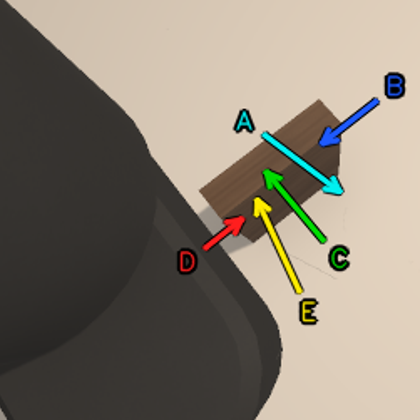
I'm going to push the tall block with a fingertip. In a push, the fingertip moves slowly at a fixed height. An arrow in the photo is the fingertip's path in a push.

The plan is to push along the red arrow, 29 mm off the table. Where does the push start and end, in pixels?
From (205, 247) to (241, 219)

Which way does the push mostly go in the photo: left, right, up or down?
right

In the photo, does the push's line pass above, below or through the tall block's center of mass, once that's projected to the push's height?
Through it

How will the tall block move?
It slides along with almost no turn.
